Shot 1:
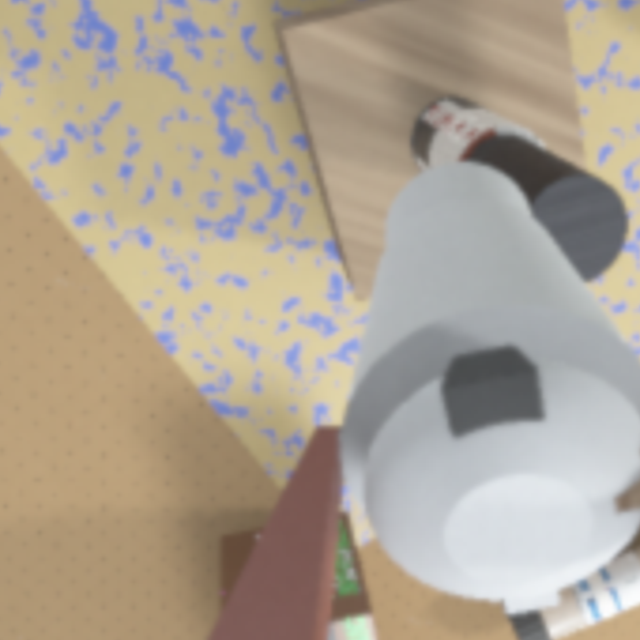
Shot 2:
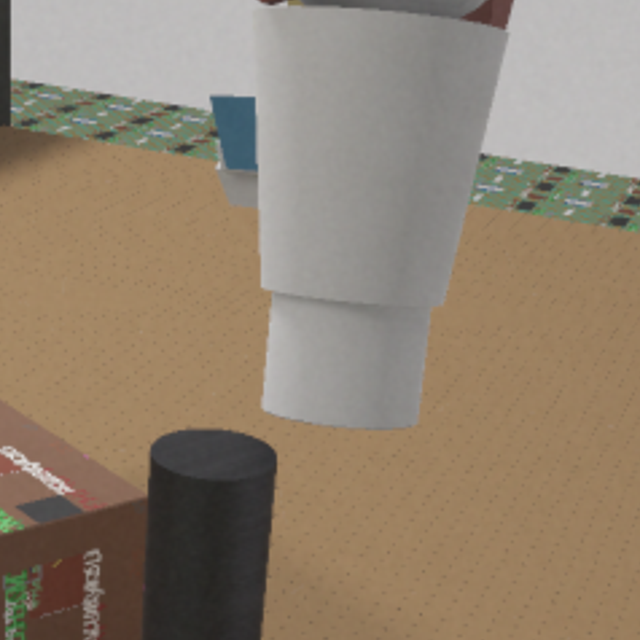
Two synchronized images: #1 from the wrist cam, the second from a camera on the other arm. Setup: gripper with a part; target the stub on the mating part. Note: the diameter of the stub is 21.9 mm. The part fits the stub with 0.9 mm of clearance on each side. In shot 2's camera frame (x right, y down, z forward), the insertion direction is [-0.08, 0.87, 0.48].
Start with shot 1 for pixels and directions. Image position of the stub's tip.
(576, 231)
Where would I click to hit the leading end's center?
(458, 234)
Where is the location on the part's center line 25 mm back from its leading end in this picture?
(471, 298)
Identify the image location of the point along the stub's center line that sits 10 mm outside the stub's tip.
(594, 245)
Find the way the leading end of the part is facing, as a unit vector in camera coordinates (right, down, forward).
[-0.08, -0.62, 0.78]
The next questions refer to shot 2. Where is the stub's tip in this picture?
(213, 453)
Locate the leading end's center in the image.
(339, 415)
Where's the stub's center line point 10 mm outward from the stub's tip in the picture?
(217, 398)
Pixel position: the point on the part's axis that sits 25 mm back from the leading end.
(354, 271)
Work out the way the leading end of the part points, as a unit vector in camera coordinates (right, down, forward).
[-0.09, 0.96, 0.27]
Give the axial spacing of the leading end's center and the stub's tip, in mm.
3.7
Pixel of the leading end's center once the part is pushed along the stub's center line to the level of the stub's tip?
(337, 435)
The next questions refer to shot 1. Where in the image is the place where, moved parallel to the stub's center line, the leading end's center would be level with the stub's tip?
(454, 229)
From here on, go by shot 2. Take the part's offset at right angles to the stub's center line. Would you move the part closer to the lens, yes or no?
Yes
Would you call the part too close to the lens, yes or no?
No
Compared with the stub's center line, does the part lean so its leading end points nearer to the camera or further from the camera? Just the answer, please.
Nearer
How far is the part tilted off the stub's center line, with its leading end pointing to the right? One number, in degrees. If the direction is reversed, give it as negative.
0
